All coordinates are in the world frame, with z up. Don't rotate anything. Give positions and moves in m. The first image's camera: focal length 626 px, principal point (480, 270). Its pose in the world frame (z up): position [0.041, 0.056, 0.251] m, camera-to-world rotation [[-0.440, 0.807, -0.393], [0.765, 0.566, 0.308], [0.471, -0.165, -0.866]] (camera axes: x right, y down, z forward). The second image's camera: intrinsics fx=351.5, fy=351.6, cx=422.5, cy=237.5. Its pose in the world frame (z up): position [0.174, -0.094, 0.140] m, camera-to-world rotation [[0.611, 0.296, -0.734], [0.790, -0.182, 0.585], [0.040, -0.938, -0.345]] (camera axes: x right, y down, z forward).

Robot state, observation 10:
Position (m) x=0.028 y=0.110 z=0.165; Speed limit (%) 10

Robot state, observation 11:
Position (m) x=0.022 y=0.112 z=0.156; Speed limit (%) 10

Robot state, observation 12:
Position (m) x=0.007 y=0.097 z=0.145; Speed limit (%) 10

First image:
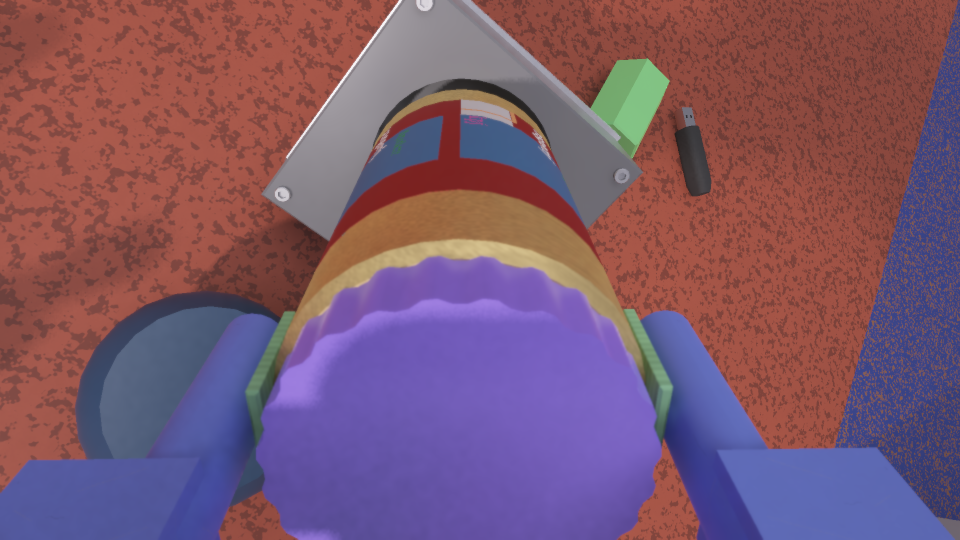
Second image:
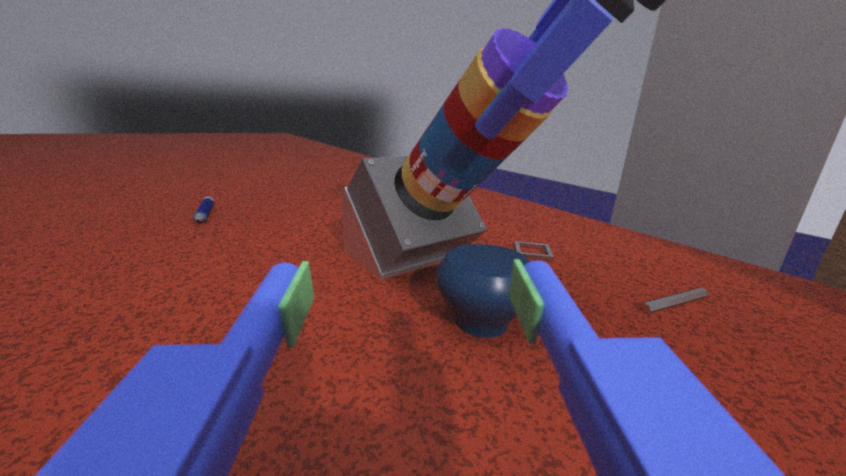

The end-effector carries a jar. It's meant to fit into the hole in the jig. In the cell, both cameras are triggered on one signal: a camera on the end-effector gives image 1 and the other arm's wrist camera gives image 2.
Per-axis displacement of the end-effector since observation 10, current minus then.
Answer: x=-0.021 y=-0.013 z=-0.020
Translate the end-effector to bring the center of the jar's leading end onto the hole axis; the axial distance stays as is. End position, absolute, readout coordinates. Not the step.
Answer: x=0.007 y=0.097 z=0.145
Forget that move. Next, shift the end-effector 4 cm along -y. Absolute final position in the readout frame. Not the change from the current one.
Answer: x=0.007 y=0.057 z=0.145
